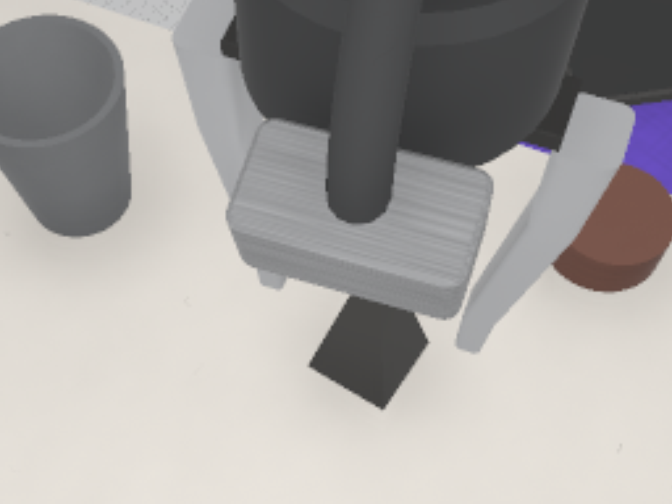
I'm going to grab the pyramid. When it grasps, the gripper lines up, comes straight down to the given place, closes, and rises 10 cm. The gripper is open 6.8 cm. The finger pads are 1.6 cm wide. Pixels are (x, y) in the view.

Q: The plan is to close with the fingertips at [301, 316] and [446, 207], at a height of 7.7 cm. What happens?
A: The fingers miss it, and close on air.
